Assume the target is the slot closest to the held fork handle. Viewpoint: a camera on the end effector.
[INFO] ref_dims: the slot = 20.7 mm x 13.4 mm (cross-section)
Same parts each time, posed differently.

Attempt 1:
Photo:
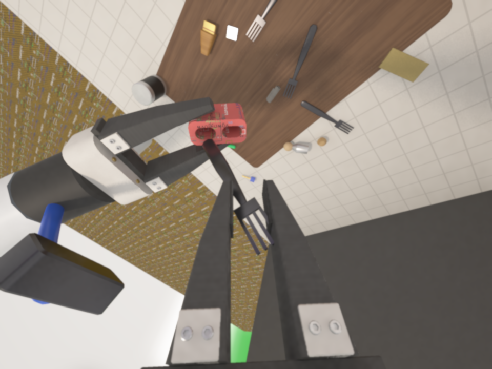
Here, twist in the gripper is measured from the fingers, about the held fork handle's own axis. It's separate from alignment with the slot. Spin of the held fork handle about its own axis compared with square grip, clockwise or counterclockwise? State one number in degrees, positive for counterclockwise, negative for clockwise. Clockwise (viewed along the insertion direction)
22

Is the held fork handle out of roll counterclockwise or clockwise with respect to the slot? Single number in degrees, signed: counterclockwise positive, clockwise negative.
22

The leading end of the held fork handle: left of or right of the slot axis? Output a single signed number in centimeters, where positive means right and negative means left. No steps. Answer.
0.13

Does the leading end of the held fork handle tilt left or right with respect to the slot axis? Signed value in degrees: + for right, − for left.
-17

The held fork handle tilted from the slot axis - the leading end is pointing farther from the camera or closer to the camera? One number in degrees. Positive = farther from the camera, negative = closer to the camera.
3

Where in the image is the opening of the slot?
(205, 133)

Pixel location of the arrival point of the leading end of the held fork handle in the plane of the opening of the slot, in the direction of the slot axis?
(206, 140)

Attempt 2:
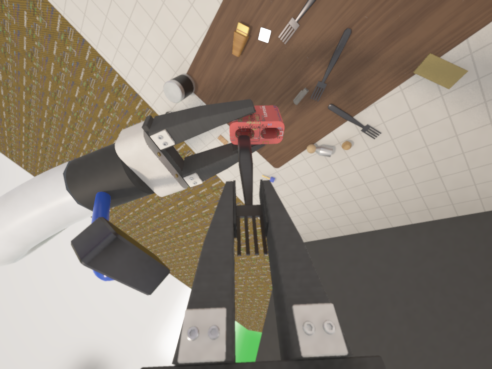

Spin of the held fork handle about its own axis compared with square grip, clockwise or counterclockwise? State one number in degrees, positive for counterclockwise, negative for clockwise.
0

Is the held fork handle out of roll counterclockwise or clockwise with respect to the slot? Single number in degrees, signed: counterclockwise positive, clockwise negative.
0

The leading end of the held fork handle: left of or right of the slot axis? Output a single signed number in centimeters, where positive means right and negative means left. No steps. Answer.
-0.13

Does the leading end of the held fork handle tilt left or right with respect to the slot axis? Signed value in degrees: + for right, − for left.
0

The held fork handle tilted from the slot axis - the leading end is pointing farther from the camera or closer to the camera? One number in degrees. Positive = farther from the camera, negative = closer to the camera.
0

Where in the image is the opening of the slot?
(244, 133)

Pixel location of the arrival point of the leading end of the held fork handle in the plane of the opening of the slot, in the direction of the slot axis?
(243, 134)
